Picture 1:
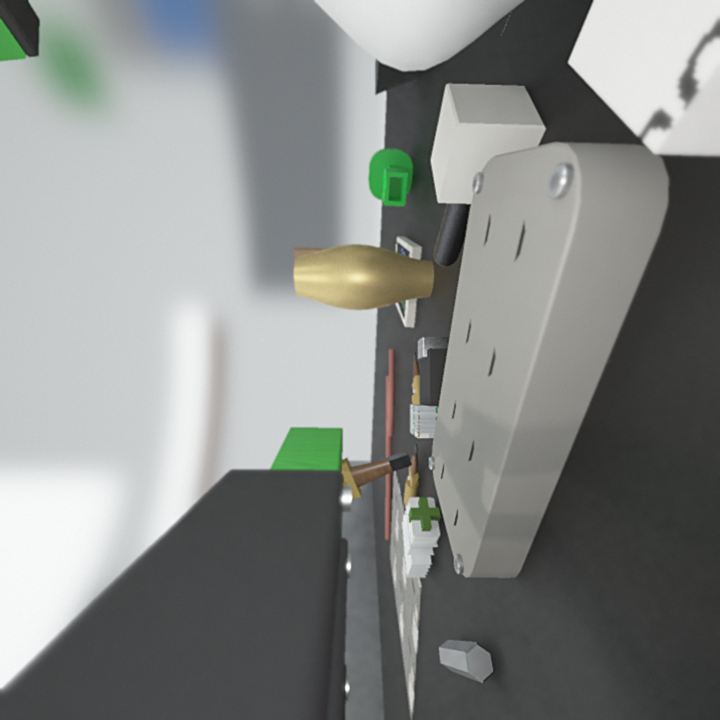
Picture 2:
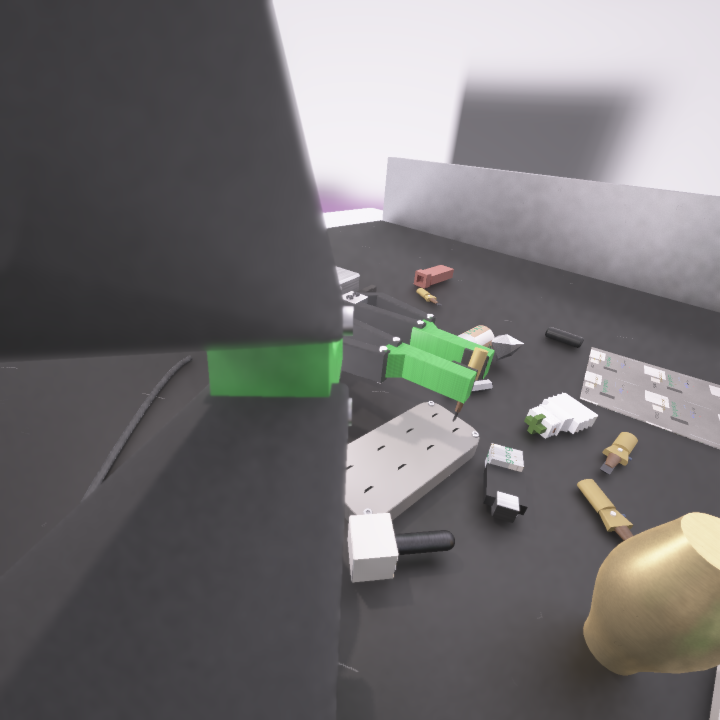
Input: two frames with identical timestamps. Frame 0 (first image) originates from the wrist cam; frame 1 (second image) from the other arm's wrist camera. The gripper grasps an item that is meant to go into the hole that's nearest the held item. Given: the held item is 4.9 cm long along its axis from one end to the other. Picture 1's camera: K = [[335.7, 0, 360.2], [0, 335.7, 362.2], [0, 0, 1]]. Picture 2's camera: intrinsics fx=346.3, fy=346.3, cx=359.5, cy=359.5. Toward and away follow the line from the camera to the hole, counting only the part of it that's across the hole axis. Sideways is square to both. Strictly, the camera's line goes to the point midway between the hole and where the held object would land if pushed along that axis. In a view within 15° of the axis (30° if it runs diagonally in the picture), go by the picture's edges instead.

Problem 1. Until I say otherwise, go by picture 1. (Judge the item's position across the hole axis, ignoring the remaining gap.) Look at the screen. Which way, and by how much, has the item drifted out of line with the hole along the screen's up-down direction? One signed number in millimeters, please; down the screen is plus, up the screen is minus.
-4.4 mm
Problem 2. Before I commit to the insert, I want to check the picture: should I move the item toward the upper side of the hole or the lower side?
Move it toward the lower side in the picture.
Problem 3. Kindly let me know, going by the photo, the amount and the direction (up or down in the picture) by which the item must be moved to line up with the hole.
Down, 4.4 mm
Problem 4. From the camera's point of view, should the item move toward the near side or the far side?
Toward the far side.
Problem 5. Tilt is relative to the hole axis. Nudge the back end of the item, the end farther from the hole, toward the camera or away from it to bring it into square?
Toward the camera
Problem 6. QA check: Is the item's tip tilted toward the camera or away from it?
The tip is tilted 12° toward the camera.
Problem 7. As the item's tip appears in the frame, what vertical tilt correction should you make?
Tip tilted down
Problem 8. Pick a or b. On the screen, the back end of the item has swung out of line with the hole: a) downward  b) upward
a
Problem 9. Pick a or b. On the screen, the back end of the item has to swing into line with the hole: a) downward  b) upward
b
